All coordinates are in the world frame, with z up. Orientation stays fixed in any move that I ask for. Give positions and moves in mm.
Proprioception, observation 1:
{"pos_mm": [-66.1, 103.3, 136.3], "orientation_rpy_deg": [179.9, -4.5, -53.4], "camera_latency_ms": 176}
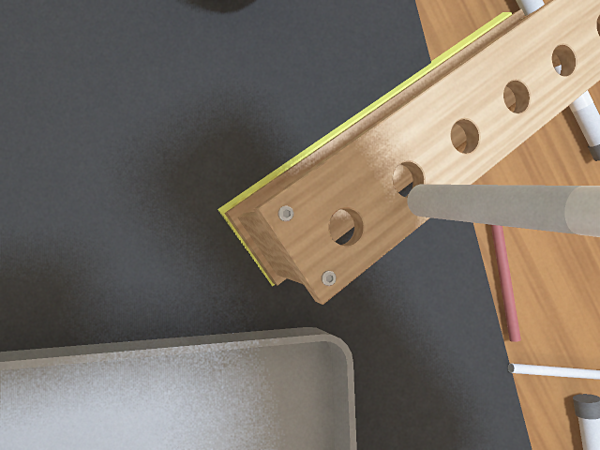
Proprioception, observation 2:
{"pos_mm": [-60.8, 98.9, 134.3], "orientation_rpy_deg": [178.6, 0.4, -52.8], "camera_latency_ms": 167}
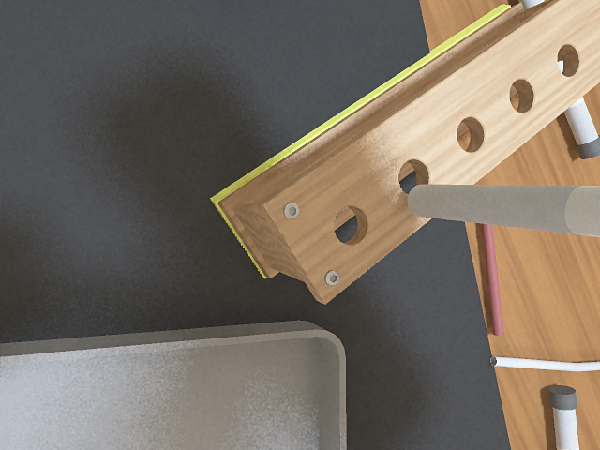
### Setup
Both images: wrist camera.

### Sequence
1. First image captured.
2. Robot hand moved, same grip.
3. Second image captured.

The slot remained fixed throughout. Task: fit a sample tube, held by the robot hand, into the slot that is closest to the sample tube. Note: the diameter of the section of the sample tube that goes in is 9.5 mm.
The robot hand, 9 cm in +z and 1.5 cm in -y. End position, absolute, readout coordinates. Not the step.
[-60.8, 83.9, 224.3]

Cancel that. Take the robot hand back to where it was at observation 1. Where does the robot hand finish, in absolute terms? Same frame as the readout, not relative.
[-66.1, 103.3, 136.3]
